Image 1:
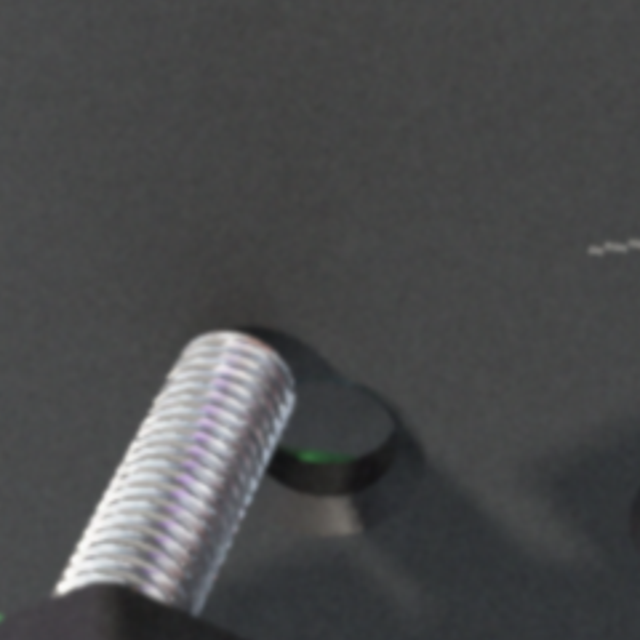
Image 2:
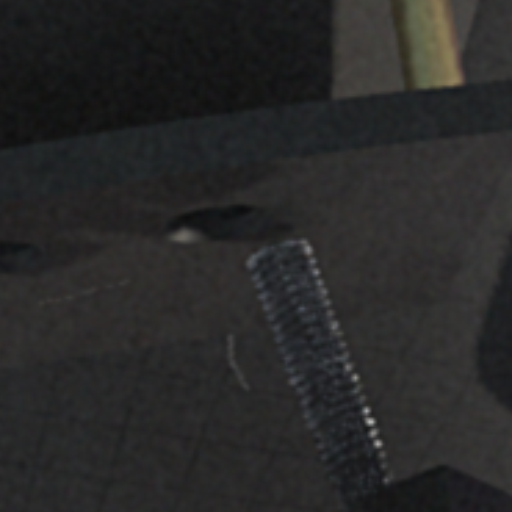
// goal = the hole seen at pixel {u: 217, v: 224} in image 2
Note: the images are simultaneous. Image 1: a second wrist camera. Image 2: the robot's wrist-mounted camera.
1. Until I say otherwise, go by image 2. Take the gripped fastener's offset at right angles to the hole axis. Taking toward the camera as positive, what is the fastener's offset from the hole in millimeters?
-5.1 mm

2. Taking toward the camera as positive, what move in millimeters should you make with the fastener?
5.1 mm

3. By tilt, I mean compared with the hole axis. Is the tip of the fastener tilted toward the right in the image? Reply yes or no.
no

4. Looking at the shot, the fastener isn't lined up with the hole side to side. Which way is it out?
Right

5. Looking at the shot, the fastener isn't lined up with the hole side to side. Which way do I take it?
Left

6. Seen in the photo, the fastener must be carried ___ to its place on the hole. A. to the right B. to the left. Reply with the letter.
B
